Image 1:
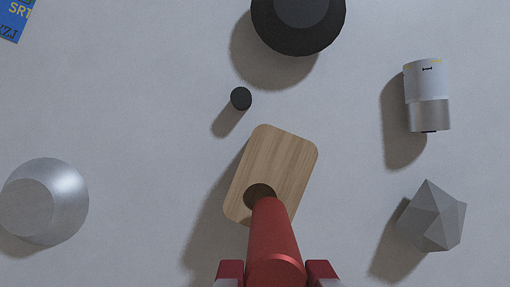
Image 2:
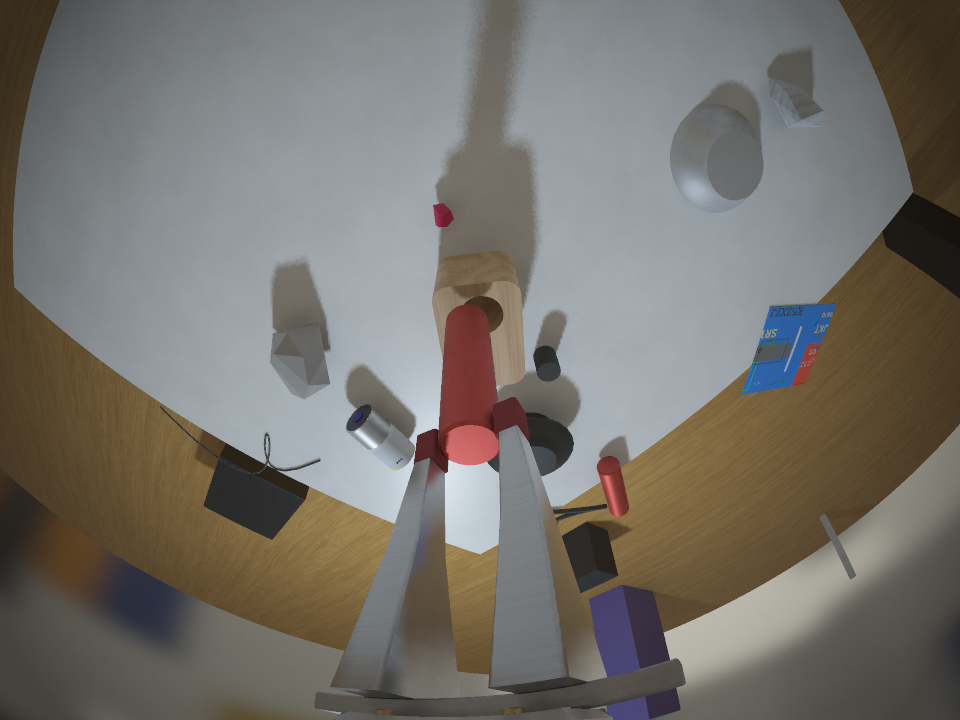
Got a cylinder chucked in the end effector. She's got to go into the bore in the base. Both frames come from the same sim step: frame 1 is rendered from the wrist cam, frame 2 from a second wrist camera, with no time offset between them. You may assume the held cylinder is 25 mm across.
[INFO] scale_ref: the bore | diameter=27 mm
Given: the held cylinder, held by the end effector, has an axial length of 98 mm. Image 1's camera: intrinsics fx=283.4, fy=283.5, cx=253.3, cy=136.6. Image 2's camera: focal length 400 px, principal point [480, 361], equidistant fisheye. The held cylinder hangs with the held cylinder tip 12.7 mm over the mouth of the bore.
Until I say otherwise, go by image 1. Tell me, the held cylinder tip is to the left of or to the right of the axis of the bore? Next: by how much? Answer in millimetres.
right, 7 mm

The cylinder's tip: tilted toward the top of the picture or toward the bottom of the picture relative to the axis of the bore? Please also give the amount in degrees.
up, 2°

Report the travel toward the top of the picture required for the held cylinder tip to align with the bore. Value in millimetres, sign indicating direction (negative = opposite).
6

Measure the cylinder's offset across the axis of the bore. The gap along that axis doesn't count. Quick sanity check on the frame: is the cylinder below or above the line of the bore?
Below

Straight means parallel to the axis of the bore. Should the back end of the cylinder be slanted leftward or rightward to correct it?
It should be slanted rightward.

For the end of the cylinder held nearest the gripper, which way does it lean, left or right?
left
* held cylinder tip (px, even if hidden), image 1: [269, 213]
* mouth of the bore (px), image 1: [259, 200]
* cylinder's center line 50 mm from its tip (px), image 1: [271, 239]
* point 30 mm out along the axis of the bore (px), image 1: [260, 210]
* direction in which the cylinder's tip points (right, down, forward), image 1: [0.03, -0.01, 1.00]
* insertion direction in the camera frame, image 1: [0.00, 0.02, 1.00]
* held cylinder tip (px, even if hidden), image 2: [467, 322]
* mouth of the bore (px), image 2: [481, 315]
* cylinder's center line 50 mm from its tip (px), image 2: [468, 372]
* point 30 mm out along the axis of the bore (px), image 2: [483, 342]
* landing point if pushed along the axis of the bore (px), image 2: [467, 312]
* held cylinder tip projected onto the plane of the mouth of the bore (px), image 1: [268, 209]
